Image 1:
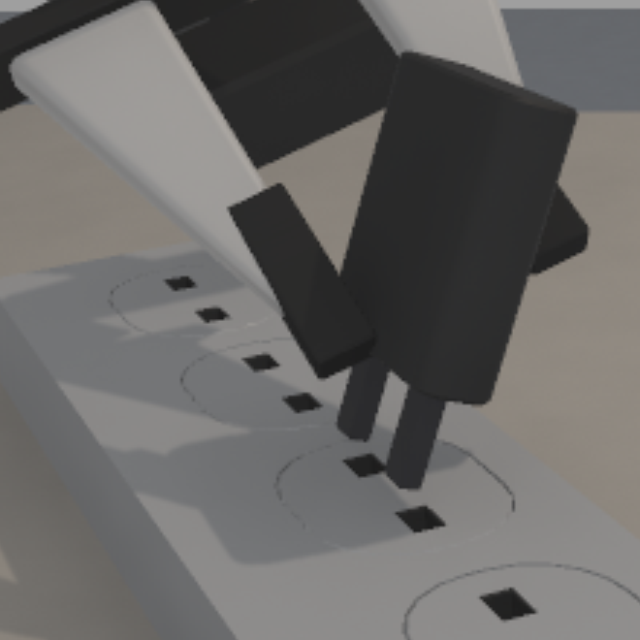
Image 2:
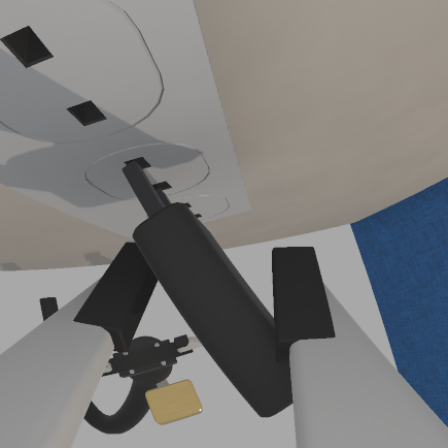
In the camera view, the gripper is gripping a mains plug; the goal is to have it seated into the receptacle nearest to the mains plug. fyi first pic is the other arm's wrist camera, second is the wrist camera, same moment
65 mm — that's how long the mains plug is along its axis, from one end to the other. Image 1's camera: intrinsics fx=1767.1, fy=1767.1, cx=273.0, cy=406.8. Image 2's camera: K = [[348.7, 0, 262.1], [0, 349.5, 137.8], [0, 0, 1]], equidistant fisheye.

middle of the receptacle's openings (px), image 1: (392, 491)
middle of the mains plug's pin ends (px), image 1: (375, 458)
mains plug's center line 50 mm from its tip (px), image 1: (459, 169)
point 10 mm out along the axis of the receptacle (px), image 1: (389, 436)
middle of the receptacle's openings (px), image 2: (150, 176)
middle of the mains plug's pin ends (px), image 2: (145, 181)
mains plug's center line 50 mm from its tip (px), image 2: (249, 335)
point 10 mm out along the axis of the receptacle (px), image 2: (156, 208)
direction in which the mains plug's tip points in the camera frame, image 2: [-0.60, -0.72, 0.35]
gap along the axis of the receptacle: 4 mm
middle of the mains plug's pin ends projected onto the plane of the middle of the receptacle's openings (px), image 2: (143, 170)
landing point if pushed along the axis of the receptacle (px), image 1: (376, 477)

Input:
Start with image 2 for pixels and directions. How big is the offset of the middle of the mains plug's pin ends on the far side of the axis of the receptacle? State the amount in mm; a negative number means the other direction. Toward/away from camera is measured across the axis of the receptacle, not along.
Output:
-6

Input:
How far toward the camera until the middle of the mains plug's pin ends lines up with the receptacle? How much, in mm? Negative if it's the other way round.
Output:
-6

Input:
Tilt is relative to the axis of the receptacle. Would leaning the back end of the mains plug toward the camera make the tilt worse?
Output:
Yes

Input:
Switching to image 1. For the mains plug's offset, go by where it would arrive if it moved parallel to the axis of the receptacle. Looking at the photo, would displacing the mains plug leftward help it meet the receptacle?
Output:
No

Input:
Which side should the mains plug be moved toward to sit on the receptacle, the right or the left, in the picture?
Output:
right
